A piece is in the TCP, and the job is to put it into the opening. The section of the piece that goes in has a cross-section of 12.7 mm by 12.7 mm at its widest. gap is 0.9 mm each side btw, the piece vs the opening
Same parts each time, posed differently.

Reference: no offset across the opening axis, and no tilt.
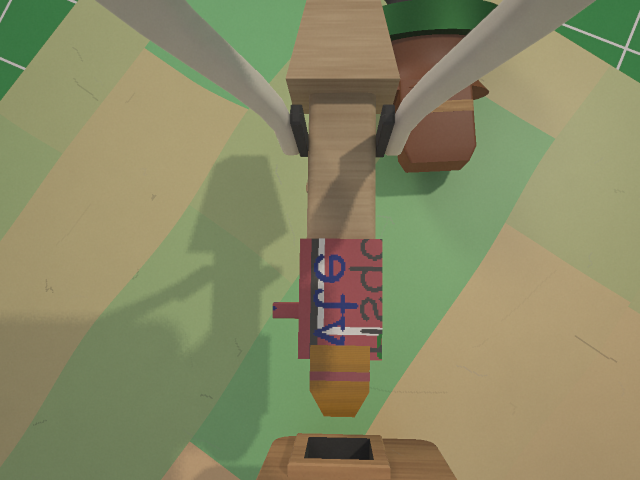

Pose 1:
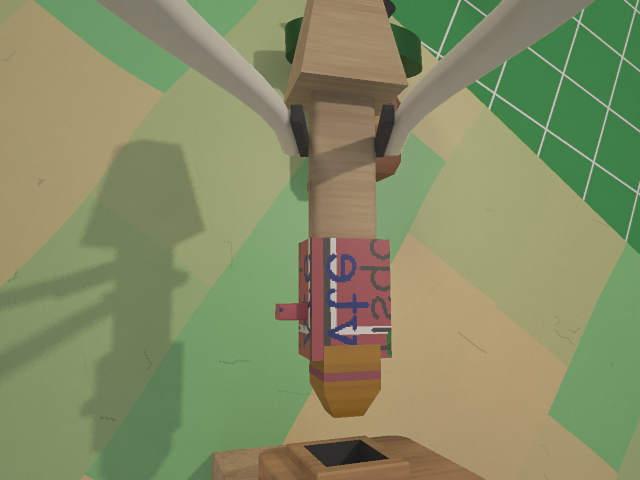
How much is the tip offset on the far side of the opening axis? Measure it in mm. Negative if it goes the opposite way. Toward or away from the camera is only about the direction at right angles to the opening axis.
-0.2
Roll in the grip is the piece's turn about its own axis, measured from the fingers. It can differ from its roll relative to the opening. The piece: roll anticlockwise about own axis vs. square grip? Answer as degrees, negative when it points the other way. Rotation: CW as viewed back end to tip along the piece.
18
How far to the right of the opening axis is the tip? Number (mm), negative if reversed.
-0.2
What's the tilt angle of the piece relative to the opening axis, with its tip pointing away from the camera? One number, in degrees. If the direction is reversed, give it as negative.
0
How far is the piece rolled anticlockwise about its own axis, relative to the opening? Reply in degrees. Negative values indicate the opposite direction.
-5
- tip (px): (344, 413)
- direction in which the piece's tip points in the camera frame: [0.00, 0.99, -0.11]

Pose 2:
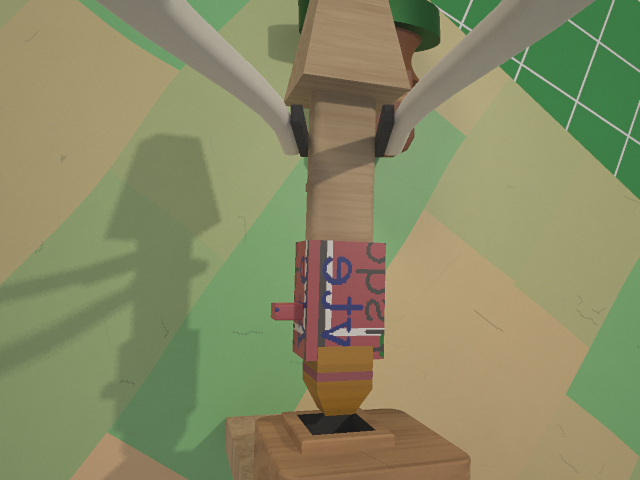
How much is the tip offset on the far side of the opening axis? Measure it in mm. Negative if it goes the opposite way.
-0.3
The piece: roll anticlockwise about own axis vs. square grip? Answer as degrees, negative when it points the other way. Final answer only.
19
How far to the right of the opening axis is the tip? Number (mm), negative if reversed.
0.1
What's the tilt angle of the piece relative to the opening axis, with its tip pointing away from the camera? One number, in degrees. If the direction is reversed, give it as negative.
0
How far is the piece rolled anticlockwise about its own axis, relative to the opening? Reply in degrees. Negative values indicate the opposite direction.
0
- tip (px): (335, 410)
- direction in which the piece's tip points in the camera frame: [-0.03, 1.00, -0.06]
